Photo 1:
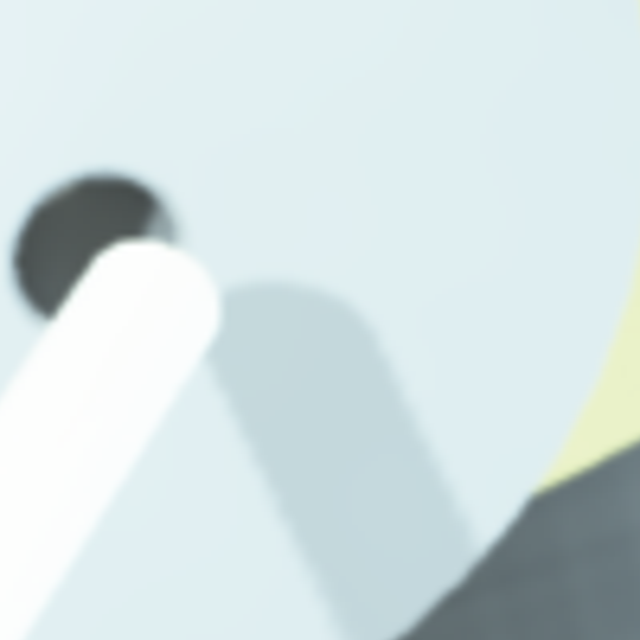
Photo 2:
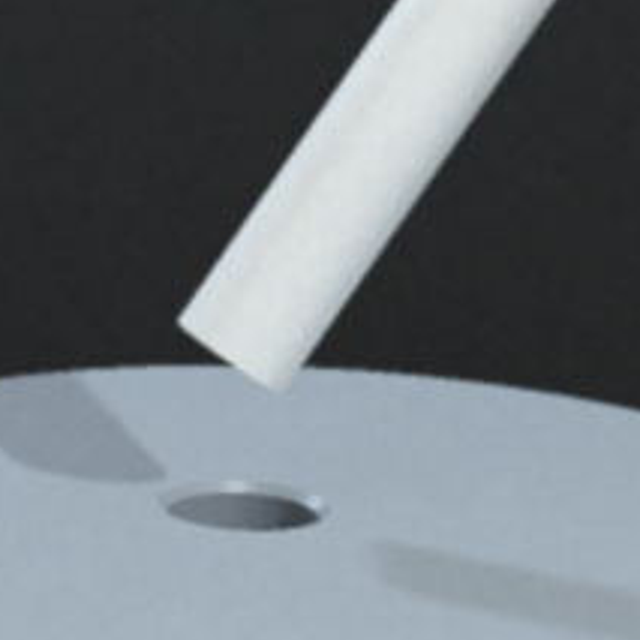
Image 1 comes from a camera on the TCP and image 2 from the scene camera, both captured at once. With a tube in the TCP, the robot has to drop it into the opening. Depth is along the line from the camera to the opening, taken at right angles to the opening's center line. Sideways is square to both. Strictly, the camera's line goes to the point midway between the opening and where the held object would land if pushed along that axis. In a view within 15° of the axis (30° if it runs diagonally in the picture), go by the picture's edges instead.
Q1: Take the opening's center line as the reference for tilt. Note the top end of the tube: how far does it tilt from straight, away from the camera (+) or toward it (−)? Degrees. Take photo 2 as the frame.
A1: 11°

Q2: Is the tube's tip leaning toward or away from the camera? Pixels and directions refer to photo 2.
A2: It's leaning toward the camera.

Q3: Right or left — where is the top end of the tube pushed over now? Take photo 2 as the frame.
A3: It is pushed over to the right.

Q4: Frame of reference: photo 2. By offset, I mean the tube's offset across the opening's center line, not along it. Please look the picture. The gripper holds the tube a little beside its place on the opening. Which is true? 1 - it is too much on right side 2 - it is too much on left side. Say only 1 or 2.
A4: 2

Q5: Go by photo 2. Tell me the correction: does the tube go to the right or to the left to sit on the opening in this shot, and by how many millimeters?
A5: To the right, 1 millimeter

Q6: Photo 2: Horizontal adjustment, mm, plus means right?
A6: 1 mm
